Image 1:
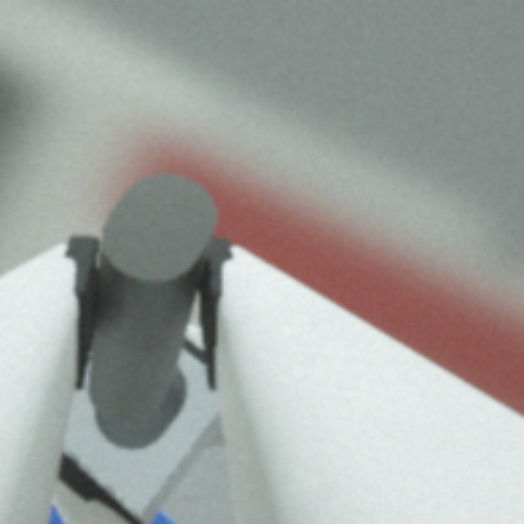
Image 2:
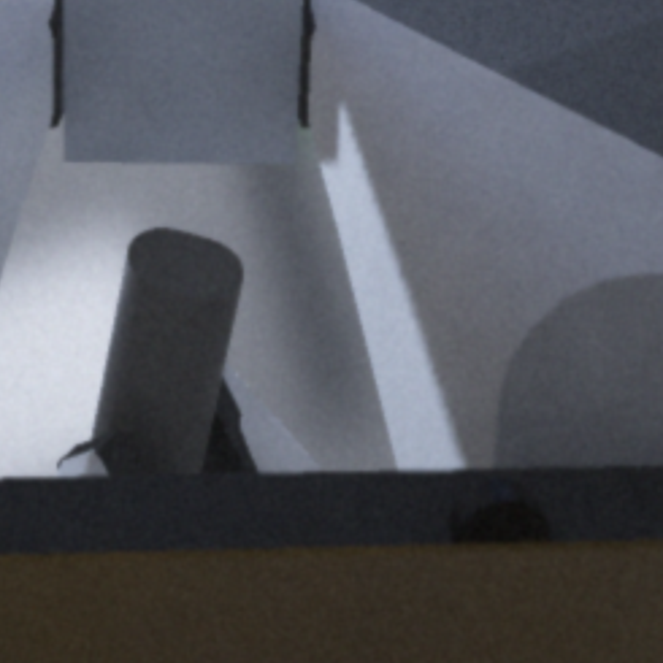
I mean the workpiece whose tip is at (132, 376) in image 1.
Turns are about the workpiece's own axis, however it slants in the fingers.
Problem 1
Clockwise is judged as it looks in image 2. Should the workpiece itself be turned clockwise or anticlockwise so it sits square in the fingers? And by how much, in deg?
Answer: Clockwise, 27°

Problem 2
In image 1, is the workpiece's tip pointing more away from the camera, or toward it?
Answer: Away

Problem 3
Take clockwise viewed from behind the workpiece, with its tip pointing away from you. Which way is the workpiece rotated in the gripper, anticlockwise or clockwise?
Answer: Clockwise
